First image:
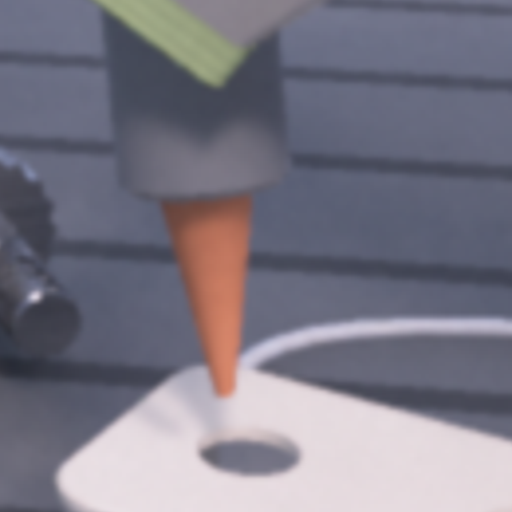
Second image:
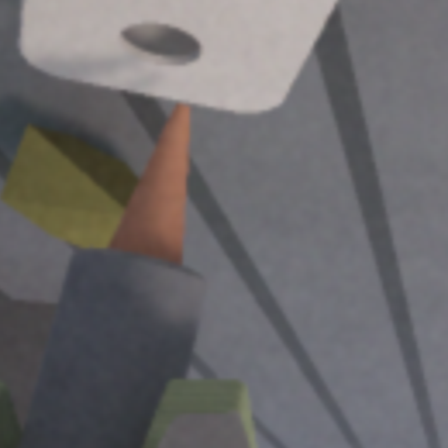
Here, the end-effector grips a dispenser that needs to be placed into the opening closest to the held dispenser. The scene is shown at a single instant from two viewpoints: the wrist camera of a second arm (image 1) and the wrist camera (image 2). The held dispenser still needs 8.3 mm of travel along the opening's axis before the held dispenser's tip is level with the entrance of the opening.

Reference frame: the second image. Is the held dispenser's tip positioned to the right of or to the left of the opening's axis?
right
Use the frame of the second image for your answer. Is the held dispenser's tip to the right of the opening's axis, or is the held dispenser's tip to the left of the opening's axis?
right
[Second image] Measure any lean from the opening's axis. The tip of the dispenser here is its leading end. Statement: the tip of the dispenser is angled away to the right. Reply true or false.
true
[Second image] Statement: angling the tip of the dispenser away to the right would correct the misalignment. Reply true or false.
false
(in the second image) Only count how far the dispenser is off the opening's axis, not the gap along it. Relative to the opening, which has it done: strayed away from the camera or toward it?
away
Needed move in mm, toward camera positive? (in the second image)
1.6 mm
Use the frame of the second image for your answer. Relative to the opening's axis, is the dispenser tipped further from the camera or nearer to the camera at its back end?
further
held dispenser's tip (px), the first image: [225, 394]
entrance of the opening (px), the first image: [248, 451]
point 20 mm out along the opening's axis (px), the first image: [257, 283]
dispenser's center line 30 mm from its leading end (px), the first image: [198, 119]
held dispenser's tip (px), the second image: [183, 106]
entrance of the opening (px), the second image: [160, 45]
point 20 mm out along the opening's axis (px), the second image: [144, 173]
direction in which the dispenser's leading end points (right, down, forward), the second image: [0.17, -0.96, 0.23]
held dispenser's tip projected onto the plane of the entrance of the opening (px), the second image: [189, 55]
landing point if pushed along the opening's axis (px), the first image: [221, 463]
